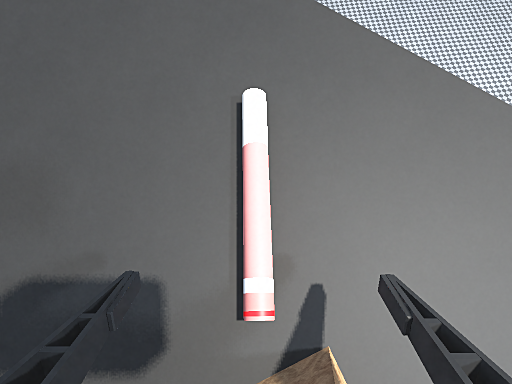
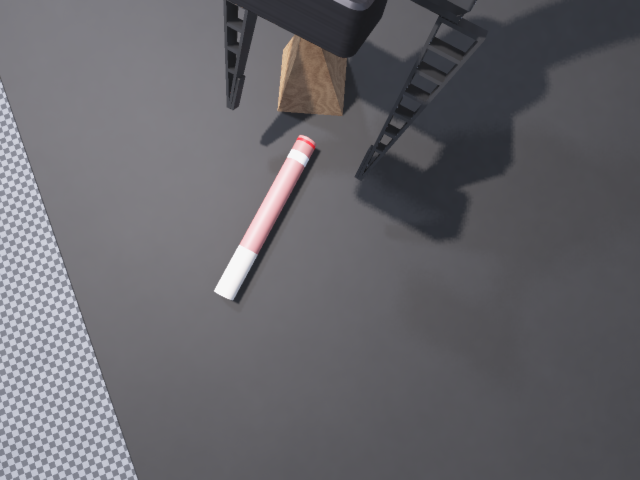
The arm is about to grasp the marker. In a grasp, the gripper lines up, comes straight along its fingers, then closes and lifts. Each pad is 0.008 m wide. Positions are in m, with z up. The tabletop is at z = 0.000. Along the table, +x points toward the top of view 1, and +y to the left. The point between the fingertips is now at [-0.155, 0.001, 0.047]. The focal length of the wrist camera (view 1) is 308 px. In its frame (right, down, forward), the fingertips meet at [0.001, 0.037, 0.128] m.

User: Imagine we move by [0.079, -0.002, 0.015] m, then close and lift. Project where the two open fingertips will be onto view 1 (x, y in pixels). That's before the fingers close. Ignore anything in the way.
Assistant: [157, 100] and [371, 101]

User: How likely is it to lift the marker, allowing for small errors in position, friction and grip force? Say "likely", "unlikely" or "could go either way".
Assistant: unlikely

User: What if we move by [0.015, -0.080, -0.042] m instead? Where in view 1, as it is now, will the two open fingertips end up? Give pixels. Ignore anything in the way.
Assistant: [312, 258] and [490, 260]
